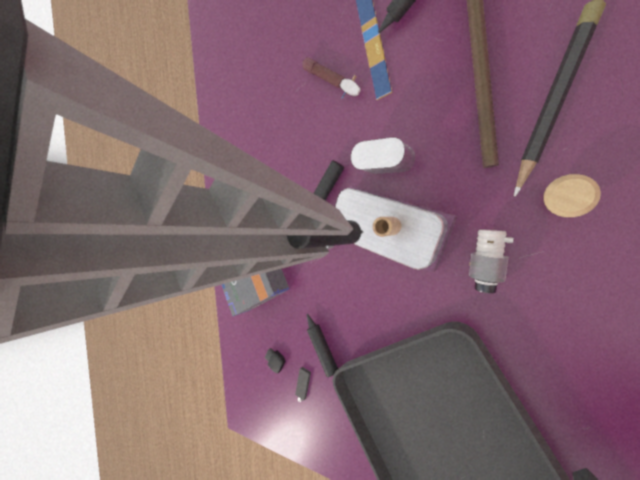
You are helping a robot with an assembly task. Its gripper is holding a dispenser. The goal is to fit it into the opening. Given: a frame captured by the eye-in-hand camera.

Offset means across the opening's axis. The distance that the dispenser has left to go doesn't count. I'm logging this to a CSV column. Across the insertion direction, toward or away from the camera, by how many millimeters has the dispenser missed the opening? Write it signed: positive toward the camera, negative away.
-5
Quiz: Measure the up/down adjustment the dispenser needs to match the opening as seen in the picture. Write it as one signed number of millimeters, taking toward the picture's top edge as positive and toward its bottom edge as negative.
+3 mm
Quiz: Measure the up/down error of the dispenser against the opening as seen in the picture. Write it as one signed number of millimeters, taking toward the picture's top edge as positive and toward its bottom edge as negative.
-3 mm
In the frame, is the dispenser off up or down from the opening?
down
